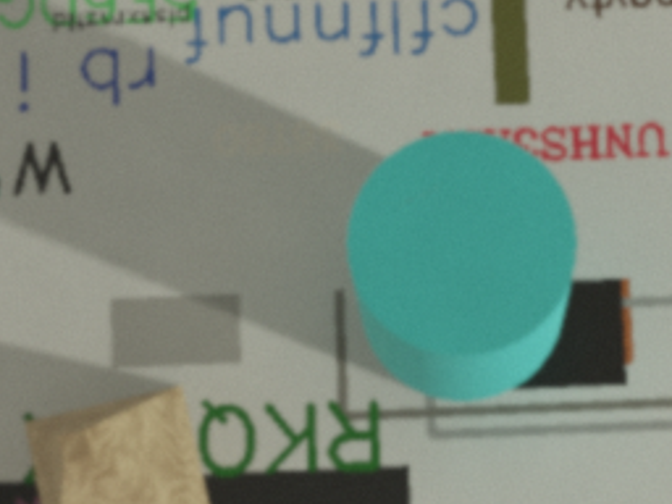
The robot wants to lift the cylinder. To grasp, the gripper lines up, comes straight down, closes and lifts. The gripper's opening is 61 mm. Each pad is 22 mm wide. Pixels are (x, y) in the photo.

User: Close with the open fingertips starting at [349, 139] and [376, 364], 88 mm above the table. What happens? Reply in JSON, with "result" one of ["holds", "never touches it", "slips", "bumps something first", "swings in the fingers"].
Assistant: {"result": "never touches it"}
